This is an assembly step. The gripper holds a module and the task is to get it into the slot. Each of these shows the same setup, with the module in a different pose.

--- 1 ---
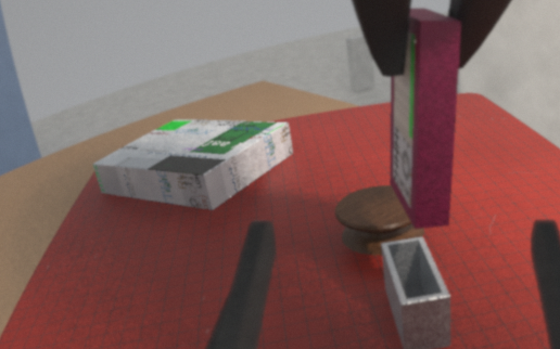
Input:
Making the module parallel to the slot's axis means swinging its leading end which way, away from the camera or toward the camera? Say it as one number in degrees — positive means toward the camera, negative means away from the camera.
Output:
-0.7
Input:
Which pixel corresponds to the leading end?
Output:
(417, 203)
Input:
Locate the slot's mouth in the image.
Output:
(413, 267)

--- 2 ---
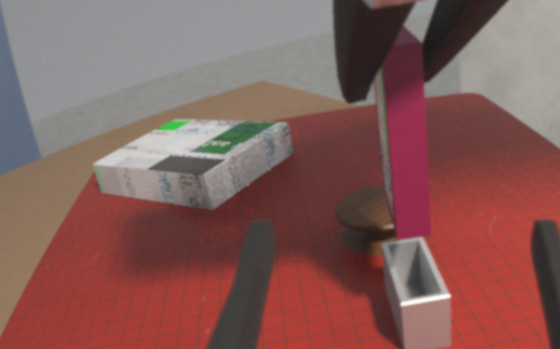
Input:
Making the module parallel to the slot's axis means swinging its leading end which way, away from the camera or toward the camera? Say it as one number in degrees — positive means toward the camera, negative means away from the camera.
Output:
1.6
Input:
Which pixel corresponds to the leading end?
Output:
(405, 212)
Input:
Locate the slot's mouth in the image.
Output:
(413, 267)

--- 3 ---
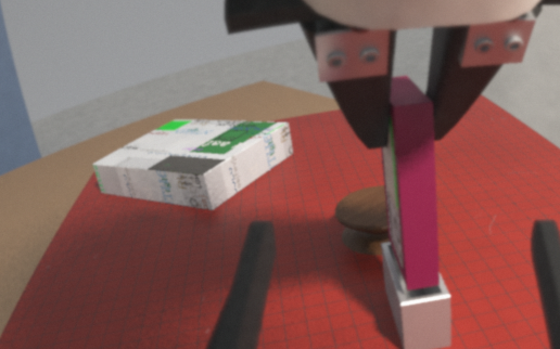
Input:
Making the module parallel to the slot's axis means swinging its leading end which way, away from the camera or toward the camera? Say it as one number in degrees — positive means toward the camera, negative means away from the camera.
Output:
0.0
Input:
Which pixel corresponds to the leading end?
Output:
(412, 260)
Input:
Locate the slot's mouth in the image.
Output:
(413, 267)
